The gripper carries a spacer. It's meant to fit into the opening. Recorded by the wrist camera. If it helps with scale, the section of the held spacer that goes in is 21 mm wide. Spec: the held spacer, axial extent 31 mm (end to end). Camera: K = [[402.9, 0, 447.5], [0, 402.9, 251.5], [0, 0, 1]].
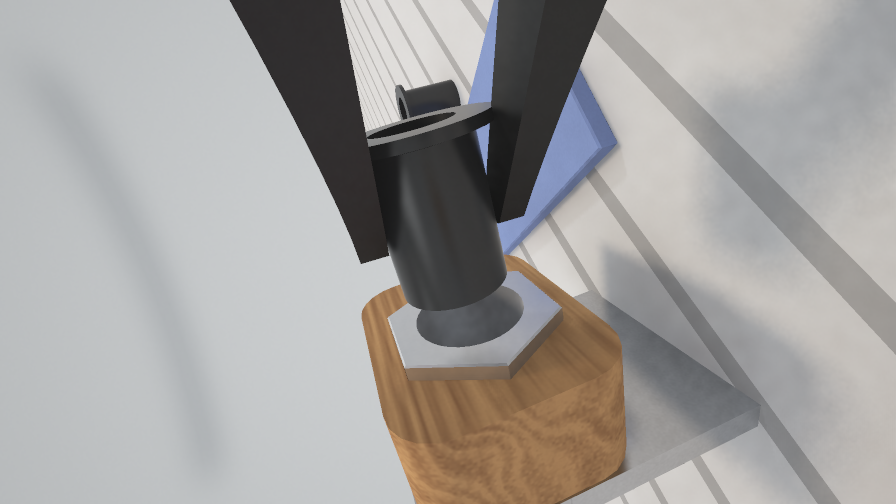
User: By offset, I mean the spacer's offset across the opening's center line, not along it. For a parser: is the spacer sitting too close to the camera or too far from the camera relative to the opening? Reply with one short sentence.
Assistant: It is too close to the camera.
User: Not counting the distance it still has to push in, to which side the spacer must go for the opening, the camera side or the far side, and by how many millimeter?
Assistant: To the far side, 11.9 mm.
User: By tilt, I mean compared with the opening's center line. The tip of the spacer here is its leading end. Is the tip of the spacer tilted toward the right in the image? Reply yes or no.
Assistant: yes
